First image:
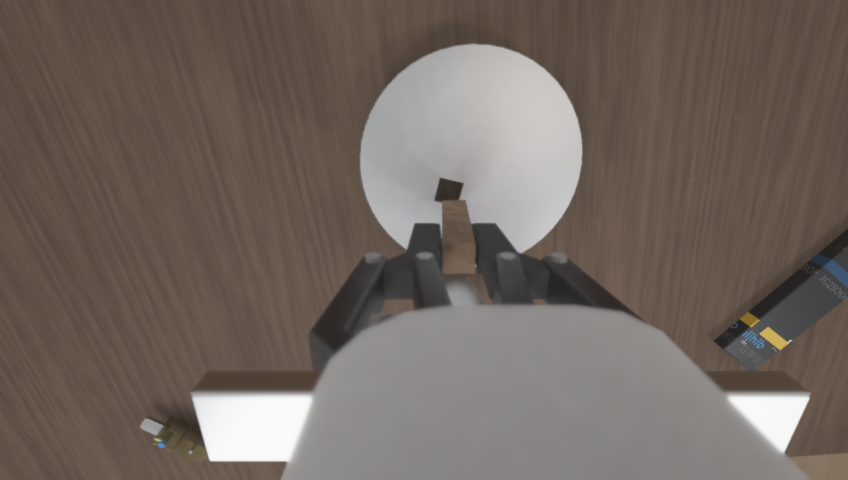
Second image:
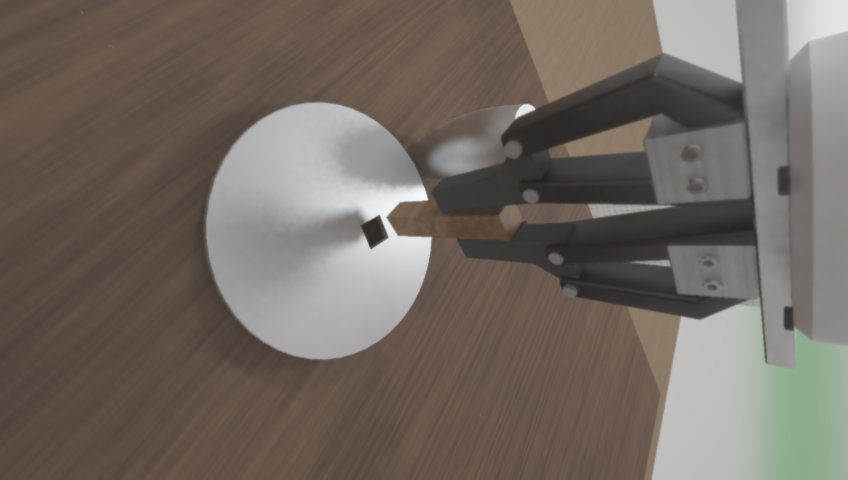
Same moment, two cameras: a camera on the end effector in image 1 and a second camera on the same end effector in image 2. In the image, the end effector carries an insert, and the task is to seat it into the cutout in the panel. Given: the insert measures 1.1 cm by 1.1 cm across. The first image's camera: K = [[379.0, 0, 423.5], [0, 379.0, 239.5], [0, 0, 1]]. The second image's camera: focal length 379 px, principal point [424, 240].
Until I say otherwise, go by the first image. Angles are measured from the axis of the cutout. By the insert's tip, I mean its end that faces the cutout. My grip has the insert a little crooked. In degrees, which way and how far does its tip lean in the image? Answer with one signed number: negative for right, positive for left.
-1.9°

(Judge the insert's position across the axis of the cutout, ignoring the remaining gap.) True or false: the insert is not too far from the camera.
False

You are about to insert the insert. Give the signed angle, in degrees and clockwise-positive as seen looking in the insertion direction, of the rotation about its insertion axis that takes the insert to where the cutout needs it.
+15.1°

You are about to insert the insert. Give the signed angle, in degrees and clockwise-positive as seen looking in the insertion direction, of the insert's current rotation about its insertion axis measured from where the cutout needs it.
-15.1°

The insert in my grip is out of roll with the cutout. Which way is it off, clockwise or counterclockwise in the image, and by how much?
Counterclockwise, by 15.1°.
